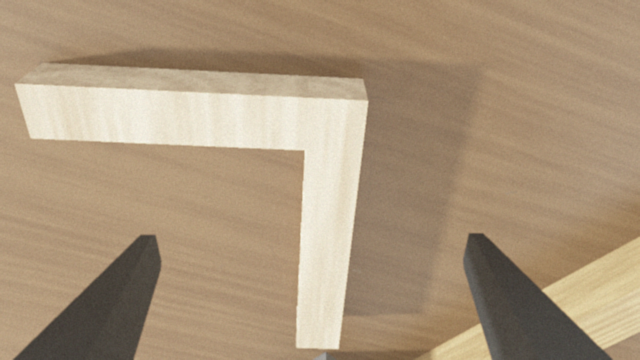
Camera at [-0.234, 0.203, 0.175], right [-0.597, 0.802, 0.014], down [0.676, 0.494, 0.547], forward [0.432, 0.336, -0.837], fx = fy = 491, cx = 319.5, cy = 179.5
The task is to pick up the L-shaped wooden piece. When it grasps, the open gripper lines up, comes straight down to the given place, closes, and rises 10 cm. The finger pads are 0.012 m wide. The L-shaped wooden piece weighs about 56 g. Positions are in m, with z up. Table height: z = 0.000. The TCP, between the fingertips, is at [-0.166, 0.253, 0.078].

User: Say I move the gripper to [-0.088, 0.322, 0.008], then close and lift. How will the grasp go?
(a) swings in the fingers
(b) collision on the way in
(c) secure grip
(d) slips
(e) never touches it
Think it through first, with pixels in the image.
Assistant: Open fingertips: [250, 313] and [412, 312]
Their height above the table: 0.008 m
Way in: clear.
The fingers overlap it by 0.012 m from their tips.
Width at the pads: 0.020 m
Once gripped, the pads press on it head-on.
Weight: about 56 g
Center of mass: [266, 182], 0.082 m horizontally from the middle of where it's gripped
The pads can hold that.
Answer: c

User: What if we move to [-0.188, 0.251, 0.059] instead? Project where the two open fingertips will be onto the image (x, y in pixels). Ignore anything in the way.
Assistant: [207, 149] and [500, 148]

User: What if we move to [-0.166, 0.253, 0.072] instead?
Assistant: [164, 234] and [460, 233]

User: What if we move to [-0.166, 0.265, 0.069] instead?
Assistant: [206, 245] and [486, 244]
